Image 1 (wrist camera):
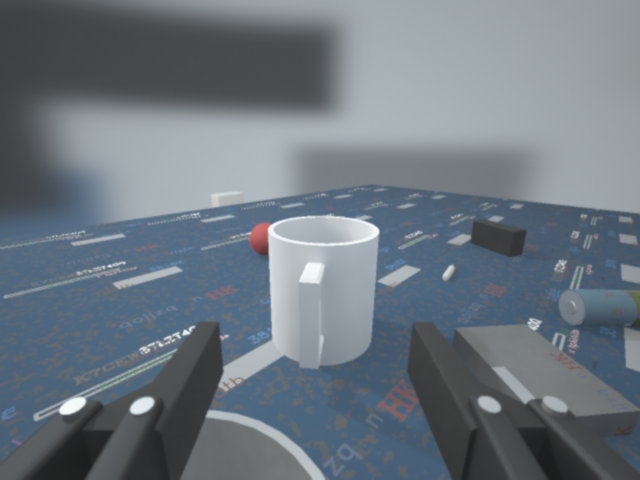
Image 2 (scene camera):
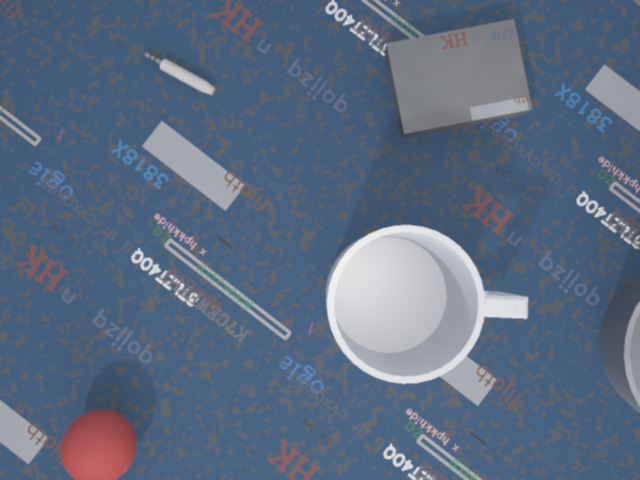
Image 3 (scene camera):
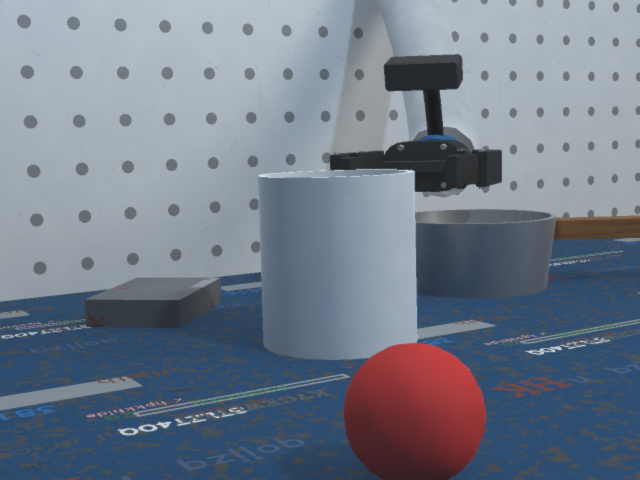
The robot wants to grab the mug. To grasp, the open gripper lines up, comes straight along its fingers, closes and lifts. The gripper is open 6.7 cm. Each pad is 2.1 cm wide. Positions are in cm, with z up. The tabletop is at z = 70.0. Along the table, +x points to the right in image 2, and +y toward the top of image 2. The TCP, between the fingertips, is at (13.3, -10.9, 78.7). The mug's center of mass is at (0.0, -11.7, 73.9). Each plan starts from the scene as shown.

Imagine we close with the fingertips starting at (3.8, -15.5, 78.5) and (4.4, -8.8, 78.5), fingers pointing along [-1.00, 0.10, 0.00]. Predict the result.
It's held firmly, and lifts cleanly.

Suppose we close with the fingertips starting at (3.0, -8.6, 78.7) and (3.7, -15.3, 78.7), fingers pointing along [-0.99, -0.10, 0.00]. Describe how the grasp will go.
It's held firmly, and lifts cleanly.

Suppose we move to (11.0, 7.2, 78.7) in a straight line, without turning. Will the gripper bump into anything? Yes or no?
No

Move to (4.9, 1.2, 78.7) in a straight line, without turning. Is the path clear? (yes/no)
yes
